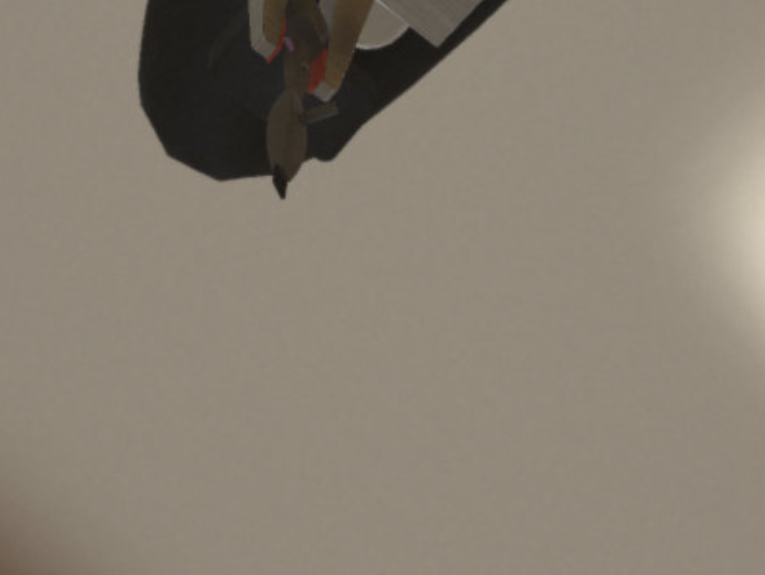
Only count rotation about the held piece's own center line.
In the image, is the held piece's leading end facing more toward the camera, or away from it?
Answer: toward
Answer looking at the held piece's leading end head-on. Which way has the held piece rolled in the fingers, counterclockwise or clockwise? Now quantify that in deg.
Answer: clockwise, 28 degrees
